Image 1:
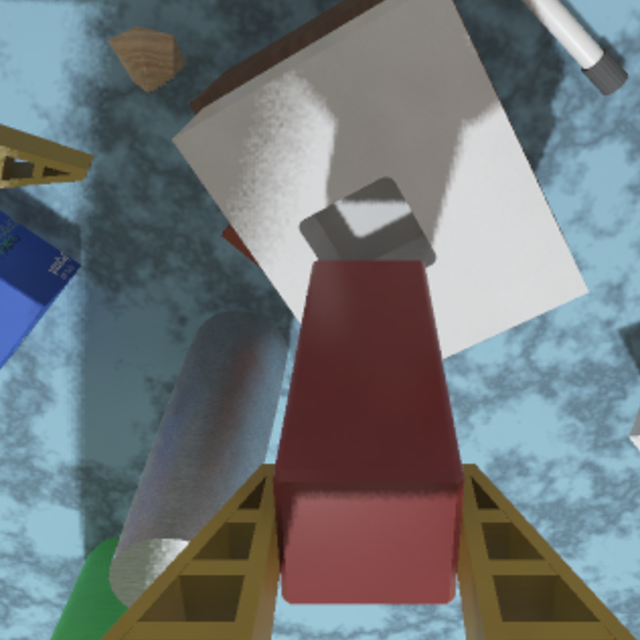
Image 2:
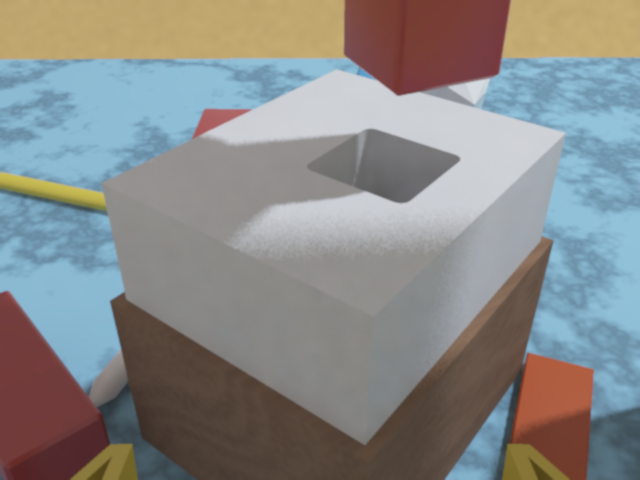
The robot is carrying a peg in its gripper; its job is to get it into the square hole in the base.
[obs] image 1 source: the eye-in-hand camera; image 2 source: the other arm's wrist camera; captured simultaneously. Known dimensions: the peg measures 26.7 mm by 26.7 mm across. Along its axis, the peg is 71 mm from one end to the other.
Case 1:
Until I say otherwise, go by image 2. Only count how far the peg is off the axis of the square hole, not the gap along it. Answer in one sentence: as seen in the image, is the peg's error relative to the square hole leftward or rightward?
Its error is rightward.
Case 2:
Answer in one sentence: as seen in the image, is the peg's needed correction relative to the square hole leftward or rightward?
Its needed correction is leftward.
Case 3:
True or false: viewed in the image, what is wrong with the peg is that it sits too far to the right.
True
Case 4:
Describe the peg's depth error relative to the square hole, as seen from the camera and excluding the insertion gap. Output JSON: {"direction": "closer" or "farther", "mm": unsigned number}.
{"direction": "farther", "mm": 3.6}
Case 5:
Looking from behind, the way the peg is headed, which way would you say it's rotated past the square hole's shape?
Clockwise.
